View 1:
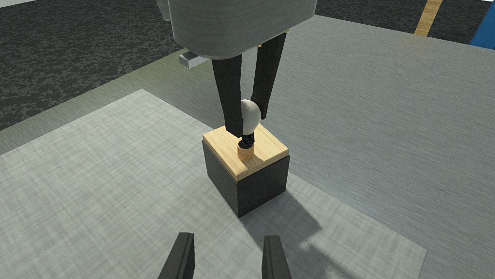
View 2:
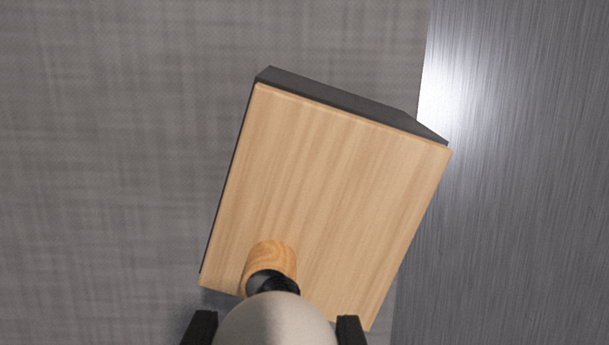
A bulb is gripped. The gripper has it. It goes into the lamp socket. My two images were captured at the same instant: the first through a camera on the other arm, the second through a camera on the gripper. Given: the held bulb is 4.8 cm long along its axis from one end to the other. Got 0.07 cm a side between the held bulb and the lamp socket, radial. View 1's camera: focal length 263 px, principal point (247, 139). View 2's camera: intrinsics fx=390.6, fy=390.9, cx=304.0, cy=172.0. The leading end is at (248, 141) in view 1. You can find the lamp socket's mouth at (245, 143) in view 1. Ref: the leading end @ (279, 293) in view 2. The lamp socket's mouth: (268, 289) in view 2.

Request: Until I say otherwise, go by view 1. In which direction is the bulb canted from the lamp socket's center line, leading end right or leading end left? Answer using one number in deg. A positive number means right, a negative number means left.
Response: 5.5
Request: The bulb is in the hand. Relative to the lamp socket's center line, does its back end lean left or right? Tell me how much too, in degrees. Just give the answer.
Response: left, 5.5 degrees
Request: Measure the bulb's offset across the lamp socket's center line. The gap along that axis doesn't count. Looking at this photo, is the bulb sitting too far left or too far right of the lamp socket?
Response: It's sitting too far right.
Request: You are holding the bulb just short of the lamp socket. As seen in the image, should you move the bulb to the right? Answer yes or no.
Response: No
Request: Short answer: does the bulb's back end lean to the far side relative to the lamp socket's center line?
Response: yes
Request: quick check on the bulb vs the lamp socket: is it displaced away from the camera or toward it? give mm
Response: away from the camera, 2.1 mm
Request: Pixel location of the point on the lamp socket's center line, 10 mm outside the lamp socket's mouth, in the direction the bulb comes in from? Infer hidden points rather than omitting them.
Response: (245, 136)
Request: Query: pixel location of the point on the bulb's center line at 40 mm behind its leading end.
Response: (244, 109)
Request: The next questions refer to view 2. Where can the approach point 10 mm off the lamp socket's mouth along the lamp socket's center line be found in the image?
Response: (265, 308)
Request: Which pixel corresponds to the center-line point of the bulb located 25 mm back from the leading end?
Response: (276, 340)
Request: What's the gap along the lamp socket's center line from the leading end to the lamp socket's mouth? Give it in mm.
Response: 1.0 mm
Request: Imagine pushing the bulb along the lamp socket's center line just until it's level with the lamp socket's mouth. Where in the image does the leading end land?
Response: (279, 292)
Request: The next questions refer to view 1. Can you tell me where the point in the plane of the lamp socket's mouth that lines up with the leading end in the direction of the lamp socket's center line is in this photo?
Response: (248, 142)
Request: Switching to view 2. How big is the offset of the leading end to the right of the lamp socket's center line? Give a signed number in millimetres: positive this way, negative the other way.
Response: 3.8
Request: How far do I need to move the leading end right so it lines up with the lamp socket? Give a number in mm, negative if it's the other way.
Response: -3.8
